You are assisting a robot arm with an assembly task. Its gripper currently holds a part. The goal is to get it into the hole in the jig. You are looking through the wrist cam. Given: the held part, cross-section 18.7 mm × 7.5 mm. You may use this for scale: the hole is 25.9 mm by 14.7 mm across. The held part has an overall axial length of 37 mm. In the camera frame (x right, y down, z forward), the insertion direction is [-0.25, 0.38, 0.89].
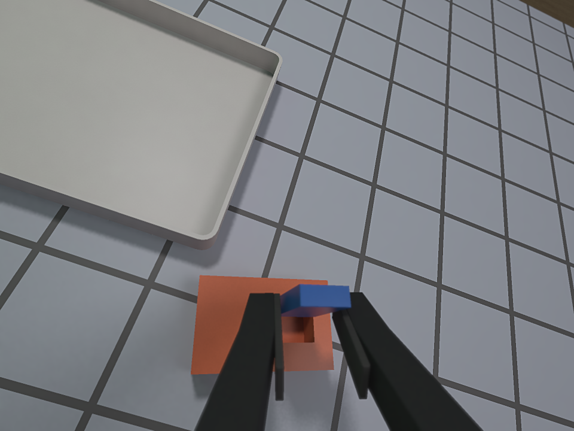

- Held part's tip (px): [294, 308]
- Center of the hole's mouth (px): [289, 326]
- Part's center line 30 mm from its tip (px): [318, 298]
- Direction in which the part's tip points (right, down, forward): [-0.26, 0.38, 0.89]
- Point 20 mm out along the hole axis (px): [302, 324]
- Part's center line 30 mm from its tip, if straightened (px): [318, 298]
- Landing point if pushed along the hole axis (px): [282, 312]

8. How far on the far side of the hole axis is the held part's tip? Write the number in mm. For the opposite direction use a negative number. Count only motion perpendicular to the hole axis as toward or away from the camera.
-1

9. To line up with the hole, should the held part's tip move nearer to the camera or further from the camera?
Further
